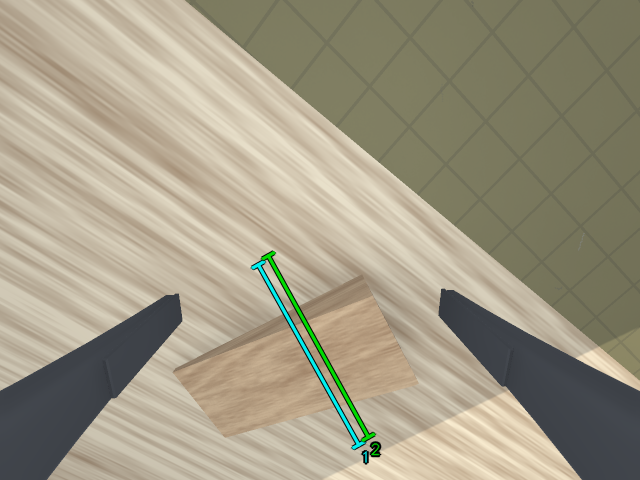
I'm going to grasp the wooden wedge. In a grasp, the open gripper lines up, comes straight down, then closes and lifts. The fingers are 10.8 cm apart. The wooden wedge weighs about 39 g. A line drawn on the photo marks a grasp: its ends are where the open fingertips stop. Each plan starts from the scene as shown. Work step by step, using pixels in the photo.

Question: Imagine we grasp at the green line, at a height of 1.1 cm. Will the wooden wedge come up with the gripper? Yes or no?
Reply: Open fingertips: [268, 255] and [368, 437]
Way in: clear.
The fingers overlap it by 0.7 cm from their tips.
Width at the pads: 4.7 cm
Once gripped, the pads press on it head-on.
Weight: about 39 g
Center of mass: [312, 358], 0.6 cm horizontally from the middle of where it's gripped
The pads can hold that.
Answer: Yes

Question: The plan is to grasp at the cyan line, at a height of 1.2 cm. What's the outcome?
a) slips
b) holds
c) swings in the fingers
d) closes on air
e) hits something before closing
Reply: Open fingertips: [258, 264] and [358, 444]
Way in: clear.
The fingers overlap it by 0.5 cm from their tips.
Width at the pads: 4.7 cm
Once gripped, the pads press on it head-on.
Weight: about 39 g
Center of mass: [312, 358], 0.1 cm horizontally from the middle of where it's gripped
The pads can hold that.
Answer: b
